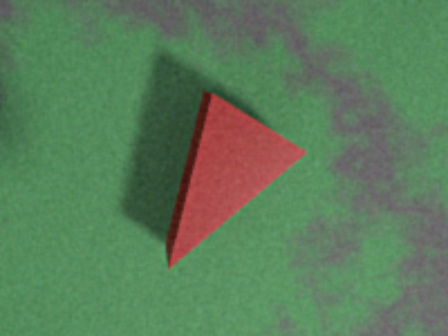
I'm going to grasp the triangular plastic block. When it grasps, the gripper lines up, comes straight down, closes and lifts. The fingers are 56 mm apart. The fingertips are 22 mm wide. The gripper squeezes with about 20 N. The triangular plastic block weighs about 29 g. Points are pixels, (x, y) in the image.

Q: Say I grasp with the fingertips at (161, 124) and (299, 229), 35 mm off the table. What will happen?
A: A finger catches its edge, and pushes it aside.
